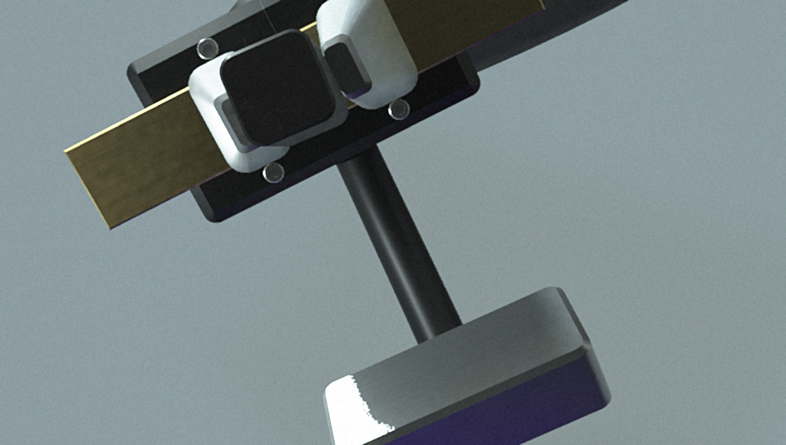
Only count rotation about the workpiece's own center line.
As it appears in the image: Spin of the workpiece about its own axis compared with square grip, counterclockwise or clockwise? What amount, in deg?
Clockwise, 4°
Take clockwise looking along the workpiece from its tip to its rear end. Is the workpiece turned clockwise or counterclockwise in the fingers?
Clockwise
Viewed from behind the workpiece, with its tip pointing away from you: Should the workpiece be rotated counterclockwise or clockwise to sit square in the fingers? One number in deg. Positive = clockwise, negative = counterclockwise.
4
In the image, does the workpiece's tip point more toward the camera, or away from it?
Toward
